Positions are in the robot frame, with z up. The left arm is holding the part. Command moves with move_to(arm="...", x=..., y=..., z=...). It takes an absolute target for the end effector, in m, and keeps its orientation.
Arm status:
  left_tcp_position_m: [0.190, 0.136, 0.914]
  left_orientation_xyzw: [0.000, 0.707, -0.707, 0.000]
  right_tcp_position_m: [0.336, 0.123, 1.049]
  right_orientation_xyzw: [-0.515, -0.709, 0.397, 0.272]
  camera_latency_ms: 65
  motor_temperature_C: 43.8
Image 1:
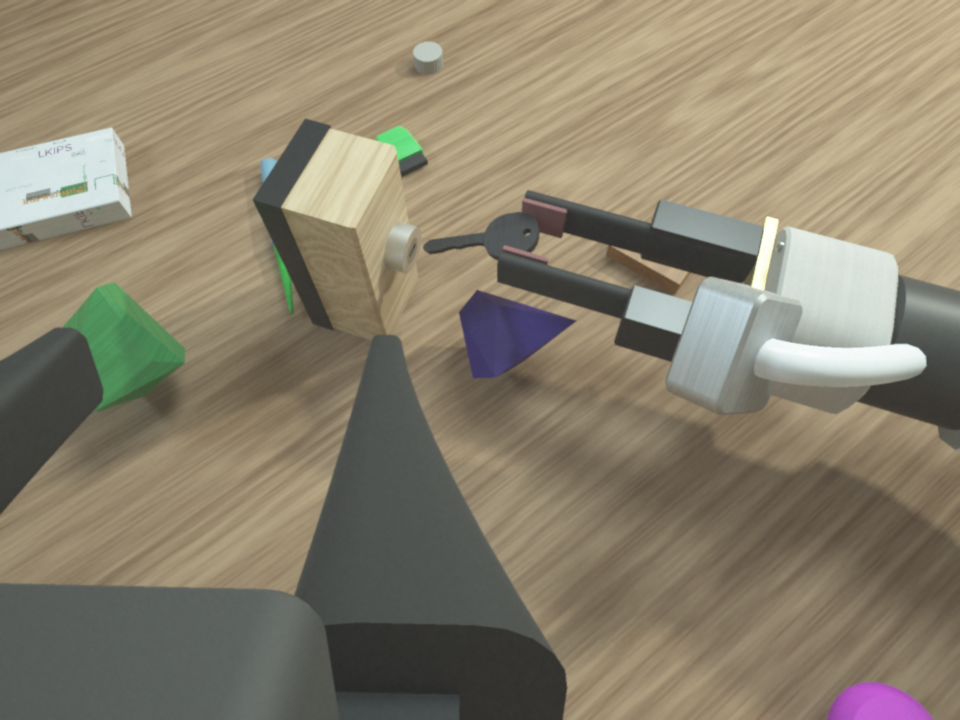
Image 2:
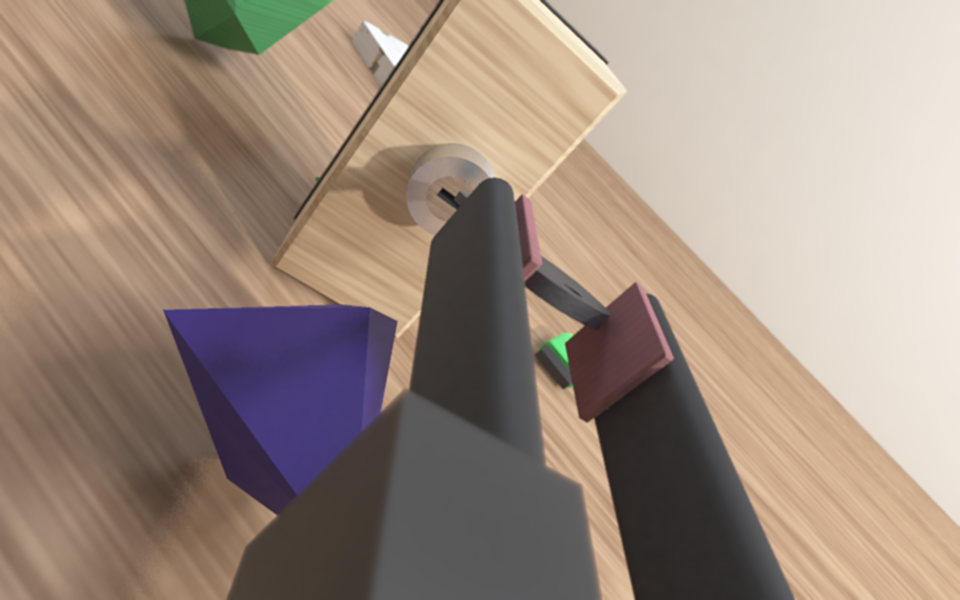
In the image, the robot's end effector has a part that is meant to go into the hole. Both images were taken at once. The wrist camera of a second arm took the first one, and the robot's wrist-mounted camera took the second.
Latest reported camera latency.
65 ms
